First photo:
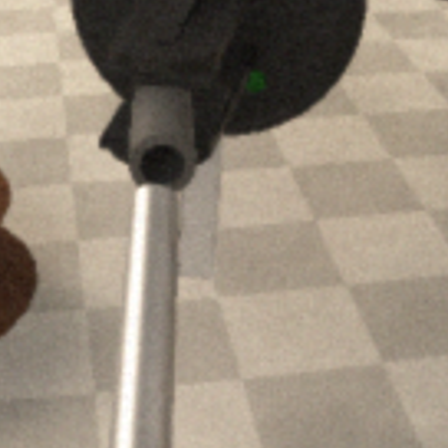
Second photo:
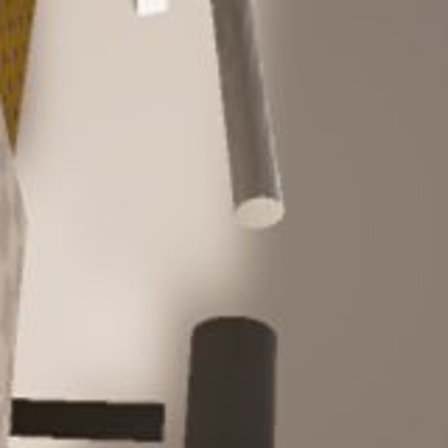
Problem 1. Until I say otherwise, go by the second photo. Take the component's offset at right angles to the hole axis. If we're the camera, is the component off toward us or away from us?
away from us
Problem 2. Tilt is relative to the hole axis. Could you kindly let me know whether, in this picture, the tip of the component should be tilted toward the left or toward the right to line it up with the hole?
The tip should be tilted toward the left.
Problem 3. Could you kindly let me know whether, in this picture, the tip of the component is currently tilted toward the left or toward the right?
The tip is tilted toward the right.
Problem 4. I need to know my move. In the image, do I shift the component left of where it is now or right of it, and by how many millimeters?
Left of it, 2.4 mm
